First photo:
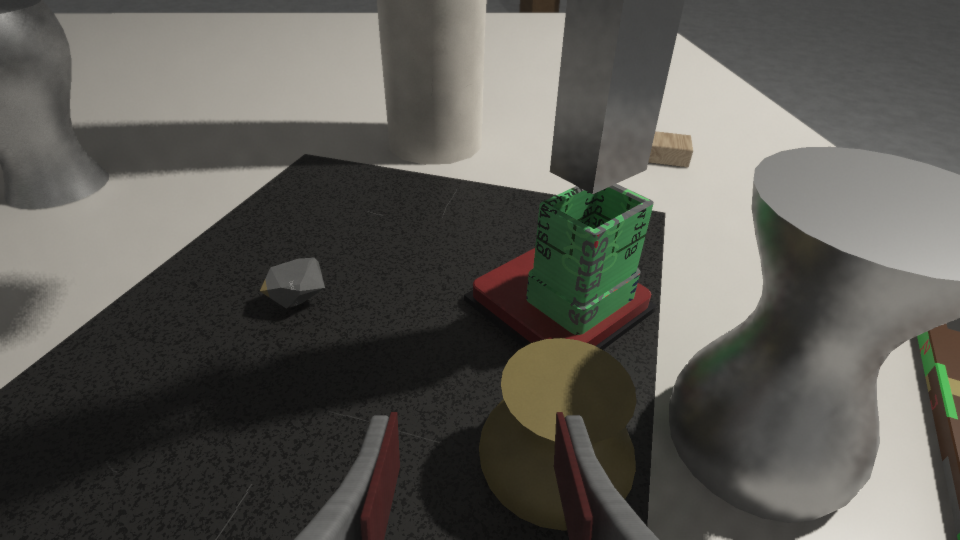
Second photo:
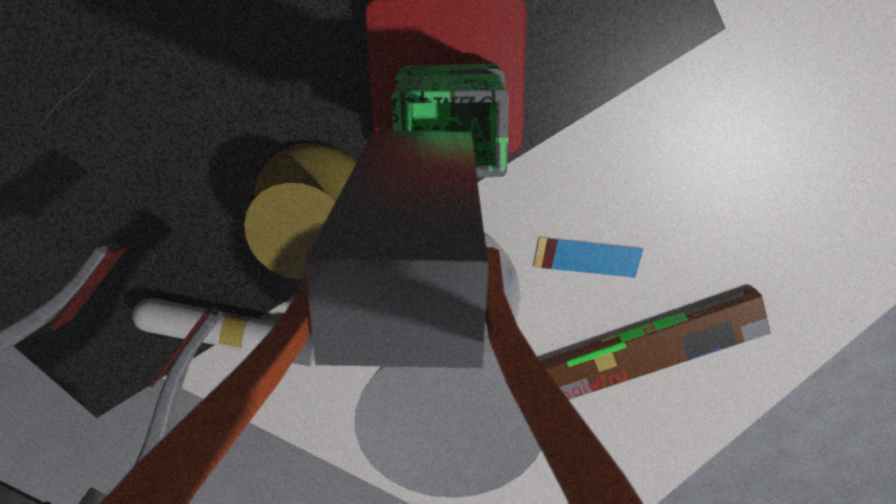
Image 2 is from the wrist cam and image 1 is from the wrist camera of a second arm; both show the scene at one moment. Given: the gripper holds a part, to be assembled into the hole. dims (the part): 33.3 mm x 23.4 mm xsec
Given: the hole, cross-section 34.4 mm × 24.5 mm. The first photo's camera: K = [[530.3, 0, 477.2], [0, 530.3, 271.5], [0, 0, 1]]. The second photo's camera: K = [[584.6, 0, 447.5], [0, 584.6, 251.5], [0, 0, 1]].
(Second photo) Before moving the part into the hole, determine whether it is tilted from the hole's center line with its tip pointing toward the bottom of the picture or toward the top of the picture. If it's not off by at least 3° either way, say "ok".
ok
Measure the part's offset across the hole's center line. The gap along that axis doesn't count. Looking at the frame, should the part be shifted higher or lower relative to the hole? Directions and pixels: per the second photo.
Higher
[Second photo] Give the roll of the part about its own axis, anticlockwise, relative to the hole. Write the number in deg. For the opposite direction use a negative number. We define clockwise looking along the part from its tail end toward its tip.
-2
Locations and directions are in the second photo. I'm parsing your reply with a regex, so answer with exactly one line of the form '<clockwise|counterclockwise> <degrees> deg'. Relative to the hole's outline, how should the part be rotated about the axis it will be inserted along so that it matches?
counterclockwise 2 deg
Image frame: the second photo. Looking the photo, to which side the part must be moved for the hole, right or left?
Right
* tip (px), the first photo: (598, 170)
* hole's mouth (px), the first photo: (597, 202)
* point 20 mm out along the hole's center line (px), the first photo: (604, 162)
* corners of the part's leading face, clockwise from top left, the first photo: (549, 171), (603, 150), (646, 170), (592, 194)
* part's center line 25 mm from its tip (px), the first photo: (607, 112)
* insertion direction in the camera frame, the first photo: [-0.01, 0.79, 0.62]
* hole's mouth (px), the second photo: (450, 136)
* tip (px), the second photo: (422, 164)
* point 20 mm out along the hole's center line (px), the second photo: (450, 150)
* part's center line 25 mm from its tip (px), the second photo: (418, 187)
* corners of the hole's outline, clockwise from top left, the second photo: (403, 104), (496, 102), (496, 166), (407, 168)
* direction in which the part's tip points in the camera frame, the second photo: [0.01, -0.42, 0.91]
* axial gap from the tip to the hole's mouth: 21 mm
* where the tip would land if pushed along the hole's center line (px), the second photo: (424, 148)
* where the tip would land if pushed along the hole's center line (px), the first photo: (590, 214)
